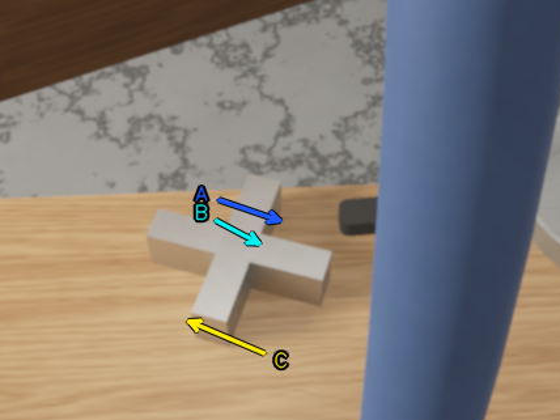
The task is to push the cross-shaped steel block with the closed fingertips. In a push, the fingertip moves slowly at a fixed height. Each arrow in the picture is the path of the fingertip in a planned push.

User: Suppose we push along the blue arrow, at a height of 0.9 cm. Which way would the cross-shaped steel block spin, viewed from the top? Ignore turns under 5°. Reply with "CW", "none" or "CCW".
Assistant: CW
